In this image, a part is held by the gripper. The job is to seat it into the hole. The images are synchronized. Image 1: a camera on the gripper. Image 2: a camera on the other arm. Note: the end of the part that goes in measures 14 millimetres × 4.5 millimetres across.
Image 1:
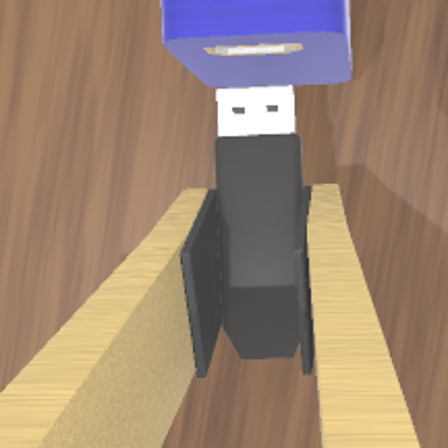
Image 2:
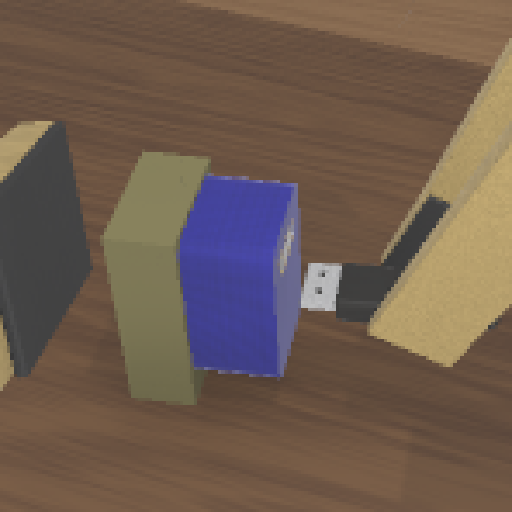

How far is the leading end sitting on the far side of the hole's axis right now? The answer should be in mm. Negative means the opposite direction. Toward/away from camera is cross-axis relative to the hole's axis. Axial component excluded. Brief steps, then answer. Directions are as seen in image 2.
Image 2: leading end at (304, 287), hole at (286, 249)
Image 1: leading end at (256, 88), hole at (254, 49)
Let g be the gap along the axis, d the offset away from image 2's camera, and s the offset downward in image 2
s ≈ 9.0 mm
In image 2 it looks 5.8 mm out along the axis: 0.99 g + 0.17 d = 5.8
In image 1 it looks 0.0 mm across the axis (right is positive): 0.8 d - 0.6 s = 0.0
Solving: g = 4.7 mm, d = 6.7 mm
Answer: 6.7
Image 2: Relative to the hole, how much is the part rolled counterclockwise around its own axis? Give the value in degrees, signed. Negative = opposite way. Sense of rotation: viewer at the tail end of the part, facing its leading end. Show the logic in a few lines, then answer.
Across its leading end, its midline runs from (299, 306) to (309, 268)
Matched to the hole, that would run from (299, 306) to (309, 268)
So it's rolled about 0°
Answer: 0
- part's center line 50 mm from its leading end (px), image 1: (267, 355)
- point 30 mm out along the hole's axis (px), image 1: (261, 222)
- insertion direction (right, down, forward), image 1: [-0.03, -1.00, -0.03]
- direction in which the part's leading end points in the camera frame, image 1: [-0.04, -1.00, -0.03]
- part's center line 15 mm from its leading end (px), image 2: (362, 293)
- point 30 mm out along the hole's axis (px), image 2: (404, 262)
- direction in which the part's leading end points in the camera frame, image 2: [-0.99, -0.10, 0.06]
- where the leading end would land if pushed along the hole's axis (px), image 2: (286, 285)
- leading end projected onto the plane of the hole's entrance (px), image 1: (255, 63)
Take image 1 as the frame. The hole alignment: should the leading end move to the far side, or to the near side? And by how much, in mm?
near side, 11.3 mm
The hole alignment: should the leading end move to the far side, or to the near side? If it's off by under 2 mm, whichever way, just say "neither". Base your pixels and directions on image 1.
near side
